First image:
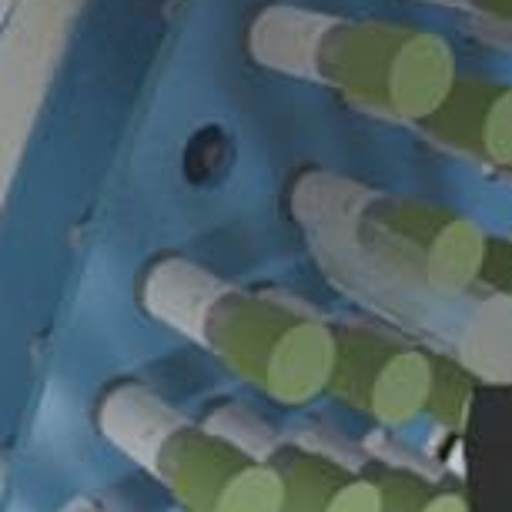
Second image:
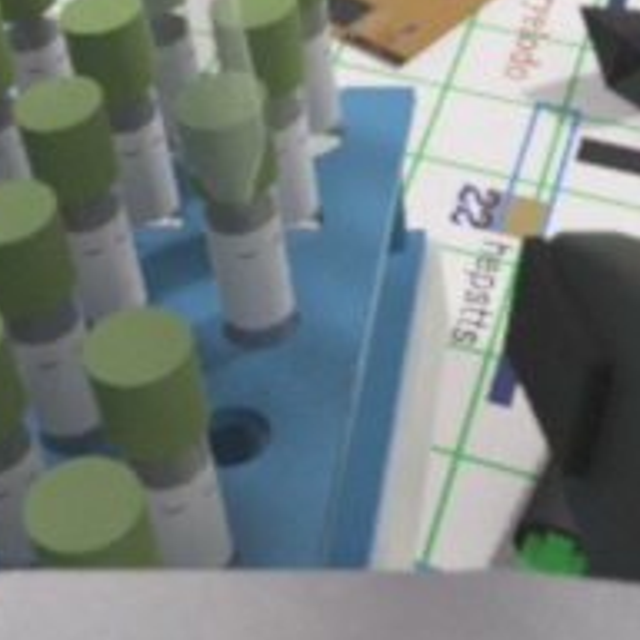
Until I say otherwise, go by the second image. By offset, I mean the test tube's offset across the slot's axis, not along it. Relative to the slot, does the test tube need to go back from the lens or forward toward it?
Forward toward the lens, 2.1 mm.
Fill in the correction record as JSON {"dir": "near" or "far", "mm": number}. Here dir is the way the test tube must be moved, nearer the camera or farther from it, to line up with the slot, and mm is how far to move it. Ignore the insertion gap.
{"dir": "near", "mm": 2.1}
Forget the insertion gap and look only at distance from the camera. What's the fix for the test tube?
Move it toward the camera.
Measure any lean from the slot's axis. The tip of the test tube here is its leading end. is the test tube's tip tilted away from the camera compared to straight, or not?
no
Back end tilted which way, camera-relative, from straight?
Away from the camera.
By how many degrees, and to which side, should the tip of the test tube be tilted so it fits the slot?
2° to the left
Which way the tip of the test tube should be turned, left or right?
It should be turned to the left.
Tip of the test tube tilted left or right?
Right
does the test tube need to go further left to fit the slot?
yes
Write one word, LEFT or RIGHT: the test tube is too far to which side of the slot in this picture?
RIGHT
